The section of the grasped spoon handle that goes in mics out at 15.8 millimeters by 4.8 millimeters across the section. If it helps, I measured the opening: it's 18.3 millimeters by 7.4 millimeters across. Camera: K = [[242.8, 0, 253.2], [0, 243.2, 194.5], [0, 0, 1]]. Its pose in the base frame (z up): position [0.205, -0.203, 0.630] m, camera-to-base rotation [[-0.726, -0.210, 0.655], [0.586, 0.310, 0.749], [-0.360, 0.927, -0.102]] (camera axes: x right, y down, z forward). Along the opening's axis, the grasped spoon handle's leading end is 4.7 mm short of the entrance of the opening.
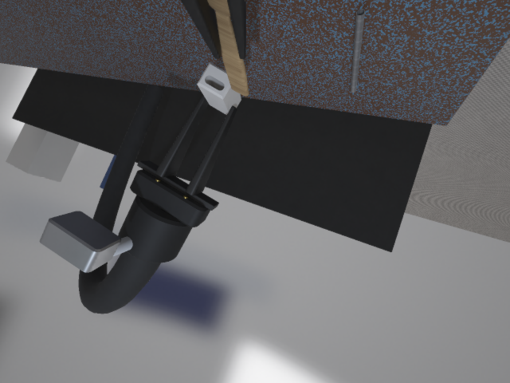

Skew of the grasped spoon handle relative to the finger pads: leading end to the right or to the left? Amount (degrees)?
0°
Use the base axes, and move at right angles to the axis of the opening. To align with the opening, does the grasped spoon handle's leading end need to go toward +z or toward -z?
-z
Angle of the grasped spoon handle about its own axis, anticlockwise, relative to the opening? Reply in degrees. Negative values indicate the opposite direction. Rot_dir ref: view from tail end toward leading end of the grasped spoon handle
+4
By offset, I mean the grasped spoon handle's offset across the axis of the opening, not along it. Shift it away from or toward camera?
Away
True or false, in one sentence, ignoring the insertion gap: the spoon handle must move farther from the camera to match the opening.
True, it must move farther from the camera.
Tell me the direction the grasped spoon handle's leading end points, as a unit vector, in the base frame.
[0.63, 0.77, -0.12]
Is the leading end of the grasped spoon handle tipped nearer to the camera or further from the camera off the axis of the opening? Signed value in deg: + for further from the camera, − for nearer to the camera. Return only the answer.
0
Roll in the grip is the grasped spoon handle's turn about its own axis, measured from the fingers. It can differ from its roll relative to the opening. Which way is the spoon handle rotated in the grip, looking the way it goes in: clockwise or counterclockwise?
clockwise
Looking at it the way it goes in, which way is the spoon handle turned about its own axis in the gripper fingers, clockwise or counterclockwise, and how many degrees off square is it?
25° clockwise
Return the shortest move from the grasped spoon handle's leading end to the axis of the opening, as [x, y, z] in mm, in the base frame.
[19.0, -15.7, -1.4]
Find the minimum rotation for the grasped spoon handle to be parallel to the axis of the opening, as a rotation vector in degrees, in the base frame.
[0, 0, 0]
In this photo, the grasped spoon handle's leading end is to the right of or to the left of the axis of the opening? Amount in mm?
right, 18 mm
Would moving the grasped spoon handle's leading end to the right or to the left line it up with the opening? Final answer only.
left
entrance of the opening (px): (214, 83)
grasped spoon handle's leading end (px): (240, 92)
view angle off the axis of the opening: 27°
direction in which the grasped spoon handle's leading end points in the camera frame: [0.04, -0.01, 1.00]
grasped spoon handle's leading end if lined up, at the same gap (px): (213, 80)
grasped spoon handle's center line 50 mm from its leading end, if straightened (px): (232, 58)
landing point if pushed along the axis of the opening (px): (241, 94)
